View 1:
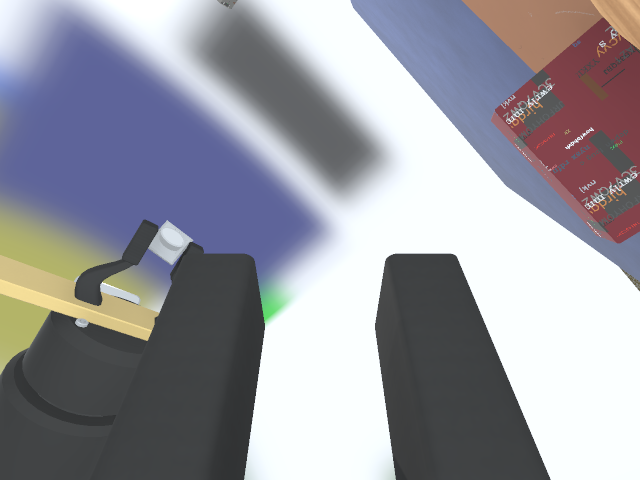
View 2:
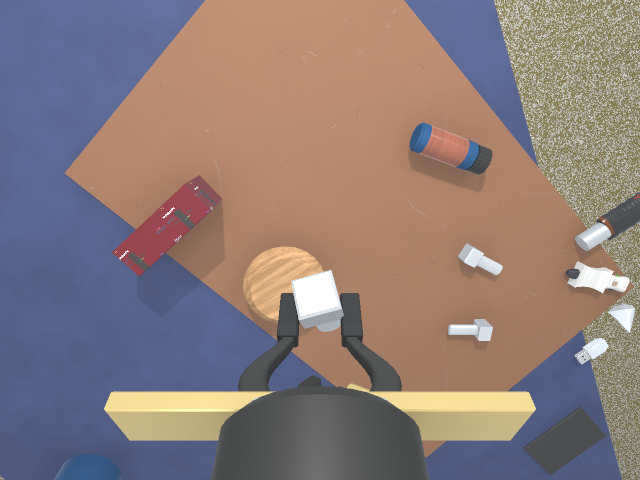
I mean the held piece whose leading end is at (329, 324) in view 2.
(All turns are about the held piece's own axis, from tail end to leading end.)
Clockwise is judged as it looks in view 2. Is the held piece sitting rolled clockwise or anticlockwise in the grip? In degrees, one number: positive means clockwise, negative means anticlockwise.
-12.8
